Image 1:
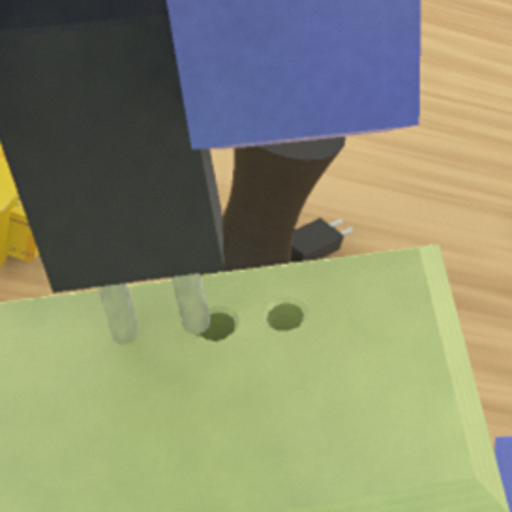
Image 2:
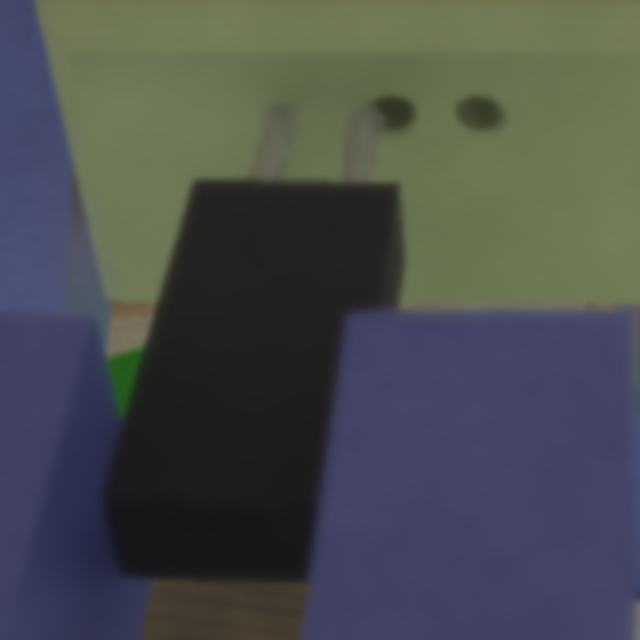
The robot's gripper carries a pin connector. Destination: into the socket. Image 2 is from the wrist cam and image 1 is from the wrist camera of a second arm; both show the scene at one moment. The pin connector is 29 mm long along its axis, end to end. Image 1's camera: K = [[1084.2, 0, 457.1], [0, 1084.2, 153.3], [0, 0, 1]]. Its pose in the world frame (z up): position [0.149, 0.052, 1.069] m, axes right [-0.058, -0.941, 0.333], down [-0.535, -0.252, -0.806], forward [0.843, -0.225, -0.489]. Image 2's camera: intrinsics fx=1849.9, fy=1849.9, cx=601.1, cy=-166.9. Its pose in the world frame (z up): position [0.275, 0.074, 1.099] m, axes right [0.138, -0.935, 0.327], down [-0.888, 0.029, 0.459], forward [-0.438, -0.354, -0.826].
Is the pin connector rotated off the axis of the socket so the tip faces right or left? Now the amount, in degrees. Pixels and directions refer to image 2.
1° right
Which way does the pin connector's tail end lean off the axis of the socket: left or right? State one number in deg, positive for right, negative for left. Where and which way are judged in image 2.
-1
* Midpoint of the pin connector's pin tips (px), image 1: [161, 328]
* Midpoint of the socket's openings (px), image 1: [250, 319]
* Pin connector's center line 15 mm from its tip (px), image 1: [121, 176]
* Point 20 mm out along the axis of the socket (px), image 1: [216, 110]
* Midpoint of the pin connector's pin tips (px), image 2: [324, 117]
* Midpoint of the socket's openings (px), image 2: [434, 117]
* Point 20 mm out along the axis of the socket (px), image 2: [399, 396]
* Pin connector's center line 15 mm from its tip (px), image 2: [280, 316]
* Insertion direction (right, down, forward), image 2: [0.01, -0.57, 0.82]
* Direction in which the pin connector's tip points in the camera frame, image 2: [0.03, -0.56, 0.83]
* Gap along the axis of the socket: 0.2 mm
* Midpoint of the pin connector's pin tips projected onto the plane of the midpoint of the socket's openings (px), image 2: [324, 115]
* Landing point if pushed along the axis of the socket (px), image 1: [162, 330]
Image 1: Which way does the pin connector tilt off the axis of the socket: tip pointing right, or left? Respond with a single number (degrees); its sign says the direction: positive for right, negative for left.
1
